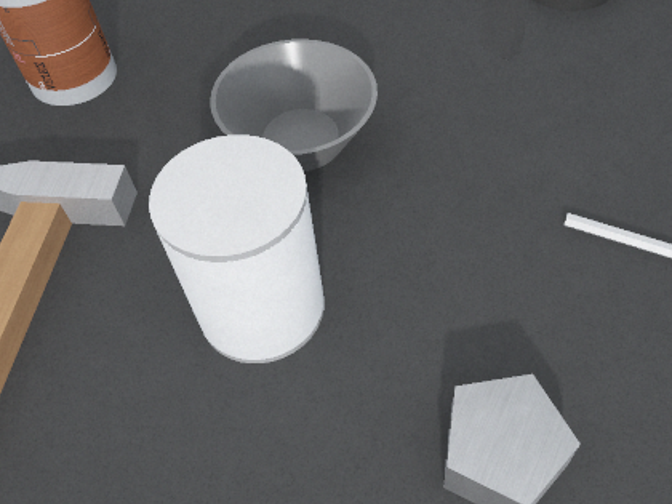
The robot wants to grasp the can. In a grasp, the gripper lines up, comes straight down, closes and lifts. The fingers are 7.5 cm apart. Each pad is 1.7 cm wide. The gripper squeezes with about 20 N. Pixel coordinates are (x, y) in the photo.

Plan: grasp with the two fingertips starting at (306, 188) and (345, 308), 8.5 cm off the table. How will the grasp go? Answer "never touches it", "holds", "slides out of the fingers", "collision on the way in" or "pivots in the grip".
collision on the way in
